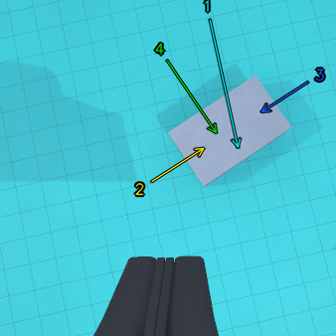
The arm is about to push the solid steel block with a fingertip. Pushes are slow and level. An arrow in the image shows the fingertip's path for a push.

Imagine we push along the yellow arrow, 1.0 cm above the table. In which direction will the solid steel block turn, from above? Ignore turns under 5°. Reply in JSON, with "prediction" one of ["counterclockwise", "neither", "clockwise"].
{"prediction": "neither"}
